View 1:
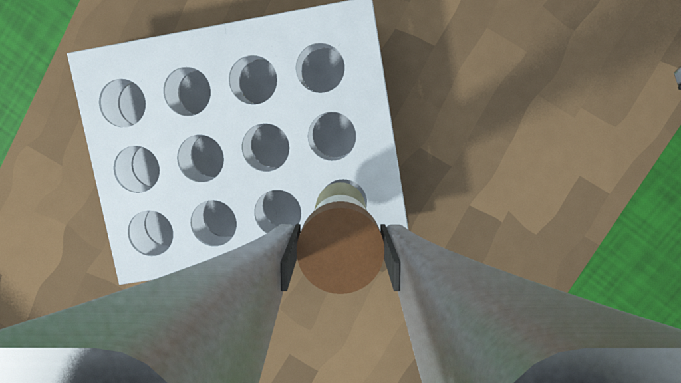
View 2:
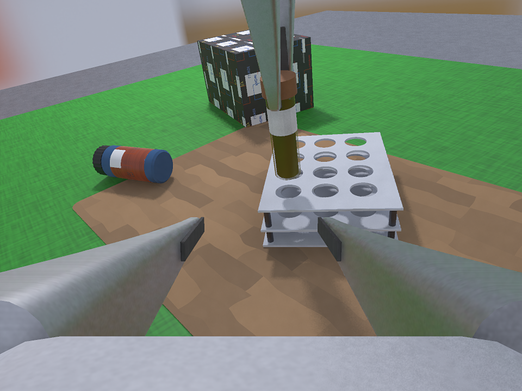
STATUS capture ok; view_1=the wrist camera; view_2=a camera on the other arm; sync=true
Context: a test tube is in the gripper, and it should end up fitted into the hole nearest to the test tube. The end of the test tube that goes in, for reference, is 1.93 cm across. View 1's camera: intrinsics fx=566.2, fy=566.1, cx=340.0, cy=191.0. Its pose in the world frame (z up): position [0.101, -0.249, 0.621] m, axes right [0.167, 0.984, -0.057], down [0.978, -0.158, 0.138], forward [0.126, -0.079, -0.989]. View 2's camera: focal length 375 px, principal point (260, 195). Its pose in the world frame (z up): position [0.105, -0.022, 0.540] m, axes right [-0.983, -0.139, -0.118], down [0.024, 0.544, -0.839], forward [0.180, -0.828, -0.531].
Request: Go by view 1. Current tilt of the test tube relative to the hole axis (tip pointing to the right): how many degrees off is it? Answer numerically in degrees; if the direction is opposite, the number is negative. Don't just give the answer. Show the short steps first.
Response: Tip at (340, 206)
50 mm back along its center line: (340, 232)
If it were straight, that would be at (331, 233)
The difference has a component of 9.4 px to the right
At about 3.27 px/mm, that's 9.4 / 3.27 = 2.9 mm
Its tail end leans asin(2.9 / 50) = 3° that way, so its tip points to the left
Answer: -3

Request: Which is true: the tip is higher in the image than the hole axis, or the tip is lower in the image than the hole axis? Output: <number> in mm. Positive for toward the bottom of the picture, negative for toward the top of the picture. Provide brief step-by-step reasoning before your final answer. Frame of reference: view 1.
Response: Tip at (340, 206), hole at (343, 202)
Gap along the axis ≈ 15.7 mm
Pushed straight in, it lands at (342, 200)
Its miss has a component of 2.5 px toward the top of the picture
Scale that way ≈ 2.35 px/mm
Offset = 2.5 / 2.35 = 1.1 mm
Answer: -1.1
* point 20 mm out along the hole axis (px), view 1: (340, 211)
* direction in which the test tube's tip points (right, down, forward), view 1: [0.00, -0.13, 0.99]
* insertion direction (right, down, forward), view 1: [0.06, -0.14, 0.99]
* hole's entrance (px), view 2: (288, 191)
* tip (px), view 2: (288, 173)
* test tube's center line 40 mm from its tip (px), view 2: (282, 125)
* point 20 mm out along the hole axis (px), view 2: (286, 168)
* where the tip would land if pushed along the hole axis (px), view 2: (289, 191)
